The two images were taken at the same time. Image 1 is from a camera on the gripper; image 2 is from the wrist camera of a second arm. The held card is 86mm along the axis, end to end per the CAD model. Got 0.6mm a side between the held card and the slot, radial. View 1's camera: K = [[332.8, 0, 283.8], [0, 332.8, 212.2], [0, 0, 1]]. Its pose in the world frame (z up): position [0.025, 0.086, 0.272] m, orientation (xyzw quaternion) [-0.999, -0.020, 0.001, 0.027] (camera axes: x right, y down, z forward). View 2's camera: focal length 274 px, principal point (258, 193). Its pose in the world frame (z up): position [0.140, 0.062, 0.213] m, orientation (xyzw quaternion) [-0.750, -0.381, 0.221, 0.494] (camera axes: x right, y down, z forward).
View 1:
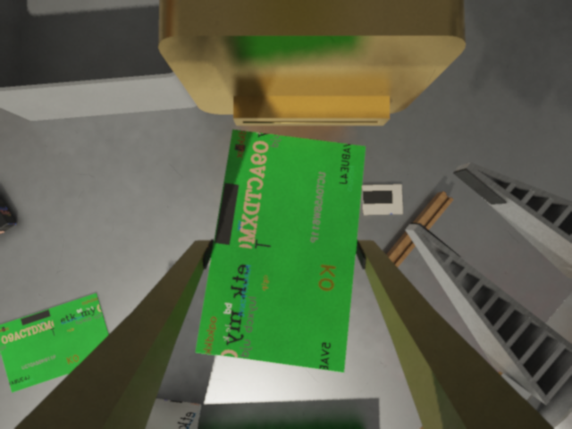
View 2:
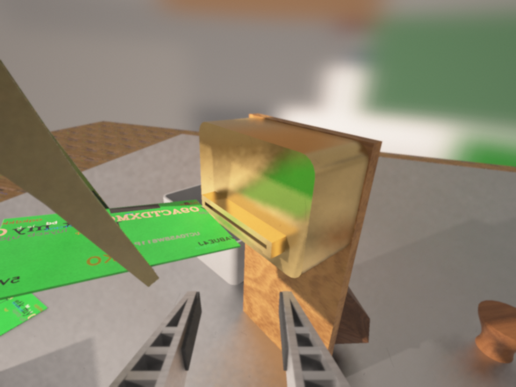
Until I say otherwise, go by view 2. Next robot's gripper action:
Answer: Tilt the held card's rear end 10 degrees toward the bottom of the picture and 2 degrees toward the viewer, pivoting on its leading end. Shift the held card 4.1 mm toward the bottom of the picture and 3.1 mm toward the viewer. Then guide it straight in.
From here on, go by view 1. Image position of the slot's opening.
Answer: (310, 122)
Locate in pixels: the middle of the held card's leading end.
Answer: (298, 137)
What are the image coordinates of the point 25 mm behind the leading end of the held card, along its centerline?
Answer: (291, 198)
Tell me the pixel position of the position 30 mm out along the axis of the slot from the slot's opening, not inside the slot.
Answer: (310, 195)
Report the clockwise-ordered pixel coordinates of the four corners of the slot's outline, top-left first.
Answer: (243, 121), (378, 121), (376, 123), (243, 123)
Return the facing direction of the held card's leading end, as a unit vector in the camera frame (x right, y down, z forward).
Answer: [0.13, -0.98, 0.17]
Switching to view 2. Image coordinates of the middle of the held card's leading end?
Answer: (215, 219)
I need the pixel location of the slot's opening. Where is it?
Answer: (231, 222)
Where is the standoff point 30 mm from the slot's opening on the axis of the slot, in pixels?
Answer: (178, 241)
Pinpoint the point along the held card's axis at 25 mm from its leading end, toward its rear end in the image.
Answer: (167, 227)
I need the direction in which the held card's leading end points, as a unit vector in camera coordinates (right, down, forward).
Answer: [0.83, -0.08, 0.55]
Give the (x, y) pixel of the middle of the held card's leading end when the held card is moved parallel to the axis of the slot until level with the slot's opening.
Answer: (226, 216)
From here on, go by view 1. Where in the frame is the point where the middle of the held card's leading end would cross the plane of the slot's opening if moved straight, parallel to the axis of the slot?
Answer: (298, 121)
